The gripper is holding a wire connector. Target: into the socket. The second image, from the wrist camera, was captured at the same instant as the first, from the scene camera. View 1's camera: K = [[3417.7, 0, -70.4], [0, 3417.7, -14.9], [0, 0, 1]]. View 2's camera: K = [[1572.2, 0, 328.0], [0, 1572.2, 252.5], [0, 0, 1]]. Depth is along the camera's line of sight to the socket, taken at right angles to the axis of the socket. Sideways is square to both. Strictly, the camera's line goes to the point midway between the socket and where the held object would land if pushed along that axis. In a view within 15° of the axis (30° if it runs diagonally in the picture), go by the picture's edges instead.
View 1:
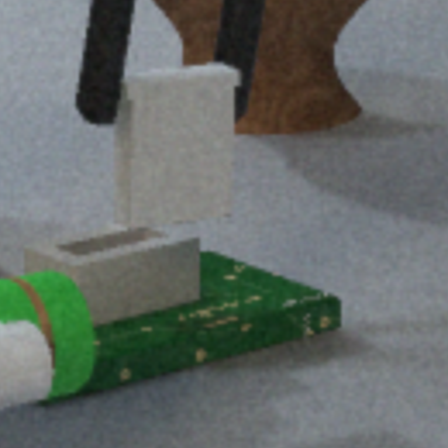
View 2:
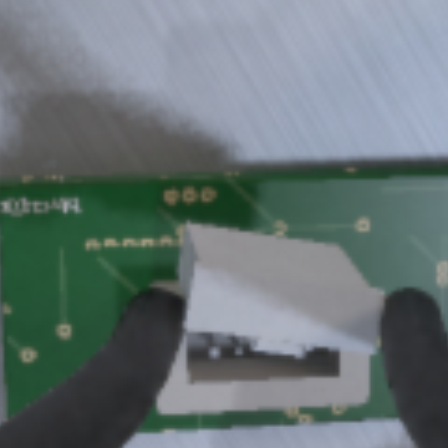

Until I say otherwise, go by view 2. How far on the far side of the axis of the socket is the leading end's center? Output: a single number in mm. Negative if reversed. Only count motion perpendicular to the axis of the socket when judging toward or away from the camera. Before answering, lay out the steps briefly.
View 2: leading end at (258, 257), socket at (263, 354)
View 1: leading end at (173, 219), socket at (112, 240)
Let g be the gap along the axis, d the offset away from view 2's camera, and s the offset to the right in view 2
s ≈ 3.9 mm
In view 2 it looks -9.0 mm out along the axis: 0.32 g + 0.95 d - 0.04 s = -9.0
In view 1 it looks 2.9 mm out along the axis: 0.96 g + 0.13 d - 0.26 s = 2.9
Solving: g = 5.6 mm, d = -11.2 mm
Answer: -11.2
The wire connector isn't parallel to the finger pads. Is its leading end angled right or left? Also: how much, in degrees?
left, 9°
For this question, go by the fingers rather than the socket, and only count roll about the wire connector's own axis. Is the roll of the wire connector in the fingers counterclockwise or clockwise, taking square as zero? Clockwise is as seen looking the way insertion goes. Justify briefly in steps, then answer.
Across its leading end, its midline runs from (181, 246) to (333, 269)
Square in the fingers, that would run from (180, 260) to (335, 254)
So it's rolled about 11° clockwise
Answer: clockwise
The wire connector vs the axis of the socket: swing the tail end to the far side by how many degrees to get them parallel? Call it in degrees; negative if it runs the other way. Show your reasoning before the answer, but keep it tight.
Leading end at (258, 257)
20 mm back along its center line: (285, 310)
If it were straight, that would be at (287, 311)
The difference has a component of 1.6 px to the near side
At about 10.92 px/mm, that's 1.6 / 10.92 = 0.1 mm
Its tail end leans asin(0.1 / 20) = 0° that way
Answer: 0
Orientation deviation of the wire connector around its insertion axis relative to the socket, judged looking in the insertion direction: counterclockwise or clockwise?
clockwise
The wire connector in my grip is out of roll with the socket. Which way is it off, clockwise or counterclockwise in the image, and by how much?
Clockwise, by 11°.
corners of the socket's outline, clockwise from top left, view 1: (53, 246), (144, 225), (169, 235), (78, 256)
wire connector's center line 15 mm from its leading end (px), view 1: (174, 112)
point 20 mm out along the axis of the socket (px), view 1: (111, 101)
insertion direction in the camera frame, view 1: [0.02, 0.98, 0.22]
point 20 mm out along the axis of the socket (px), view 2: (292, 417)
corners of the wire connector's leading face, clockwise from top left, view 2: (185, 221), (338, 245), (329, 292), (177, 270)
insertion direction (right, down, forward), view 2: [-0.17, -0.23, 0.96]
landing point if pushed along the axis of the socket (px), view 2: (251, 244)
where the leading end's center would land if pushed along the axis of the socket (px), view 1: (173, 259)
